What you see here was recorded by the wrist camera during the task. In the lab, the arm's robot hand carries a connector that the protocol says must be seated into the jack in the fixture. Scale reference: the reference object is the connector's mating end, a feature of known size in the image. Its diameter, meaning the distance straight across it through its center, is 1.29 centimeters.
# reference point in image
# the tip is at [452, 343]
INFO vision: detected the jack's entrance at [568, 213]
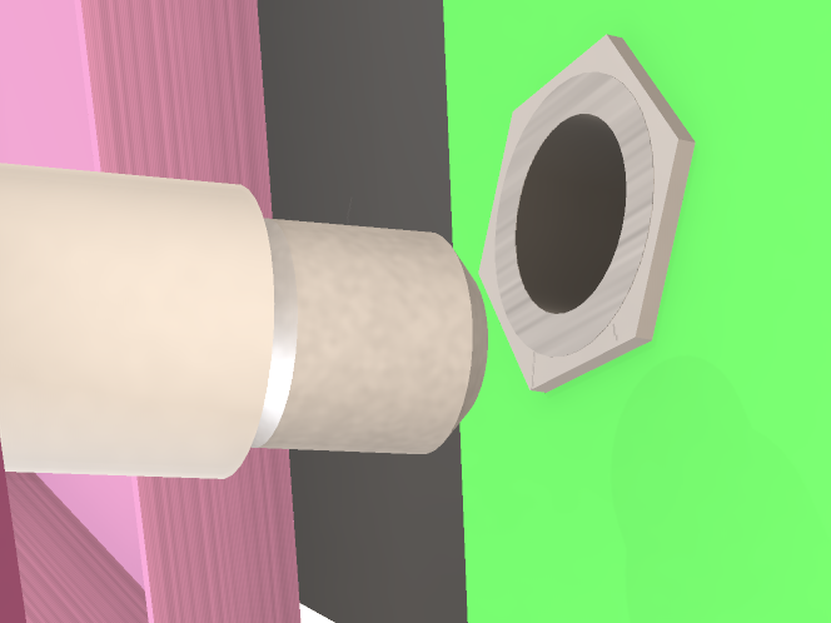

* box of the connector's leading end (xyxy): [419, 267, 487, 421]
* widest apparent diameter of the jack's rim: 202 px
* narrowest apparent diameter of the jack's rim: 106 px
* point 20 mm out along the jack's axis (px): [289, 160]
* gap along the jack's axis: 11 mm
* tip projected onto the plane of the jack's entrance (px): [615, 369]
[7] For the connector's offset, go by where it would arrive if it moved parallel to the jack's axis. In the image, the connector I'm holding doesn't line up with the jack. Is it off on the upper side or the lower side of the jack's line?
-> lower
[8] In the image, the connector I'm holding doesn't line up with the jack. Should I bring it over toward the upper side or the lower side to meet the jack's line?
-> upper
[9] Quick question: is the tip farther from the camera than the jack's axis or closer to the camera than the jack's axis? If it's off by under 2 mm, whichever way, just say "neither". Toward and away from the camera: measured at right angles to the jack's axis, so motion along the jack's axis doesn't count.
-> closer
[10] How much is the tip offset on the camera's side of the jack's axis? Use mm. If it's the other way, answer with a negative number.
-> 8
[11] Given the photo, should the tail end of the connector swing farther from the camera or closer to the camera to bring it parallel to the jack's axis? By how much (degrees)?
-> closer, 1°
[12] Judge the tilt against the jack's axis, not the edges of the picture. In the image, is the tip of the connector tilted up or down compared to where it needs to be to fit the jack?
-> up
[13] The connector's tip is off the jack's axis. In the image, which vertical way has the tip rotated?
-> Up
